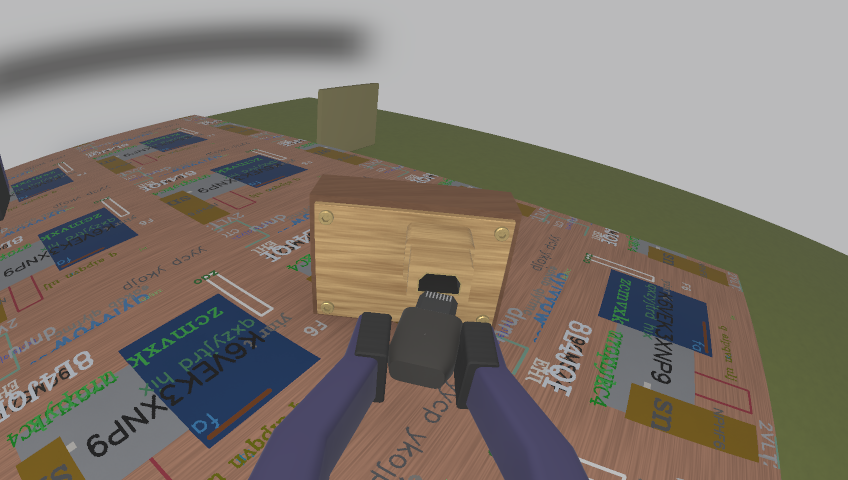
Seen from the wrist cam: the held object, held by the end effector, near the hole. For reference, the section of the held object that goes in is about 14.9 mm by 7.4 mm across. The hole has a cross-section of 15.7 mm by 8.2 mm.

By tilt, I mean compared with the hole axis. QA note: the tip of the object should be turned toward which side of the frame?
Left
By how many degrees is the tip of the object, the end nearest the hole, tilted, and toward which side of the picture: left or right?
11° to the right
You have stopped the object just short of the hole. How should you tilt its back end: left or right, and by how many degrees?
Right, 11°
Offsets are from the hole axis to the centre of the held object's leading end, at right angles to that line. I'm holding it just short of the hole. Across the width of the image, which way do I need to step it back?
To the right.
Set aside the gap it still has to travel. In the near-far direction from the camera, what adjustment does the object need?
Move it nearer the camera.
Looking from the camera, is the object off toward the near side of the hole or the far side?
Far side
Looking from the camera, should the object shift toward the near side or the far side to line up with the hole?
Near side
